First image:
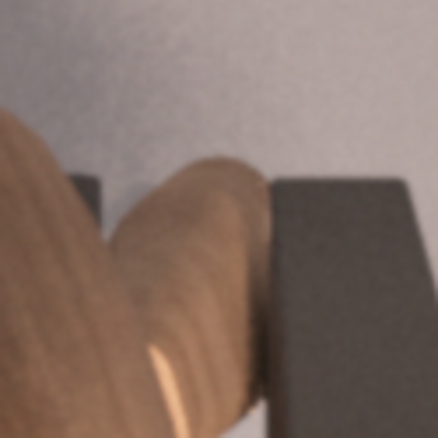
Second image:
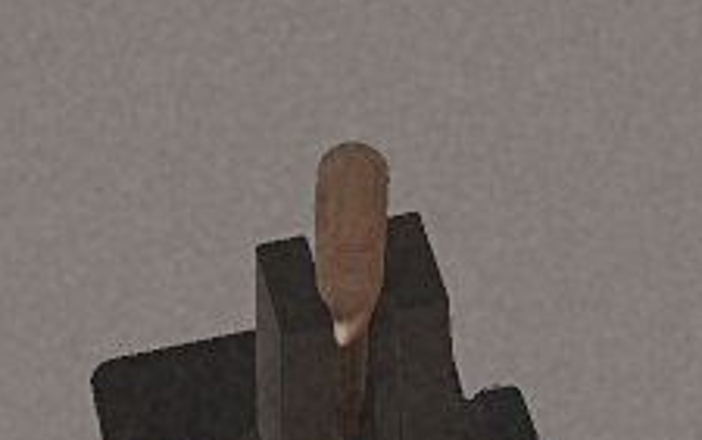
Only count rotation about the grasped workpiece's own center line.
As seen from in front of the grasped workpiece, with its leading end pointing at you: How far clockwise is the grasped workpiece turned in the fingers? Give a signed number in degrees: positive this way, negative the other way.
18
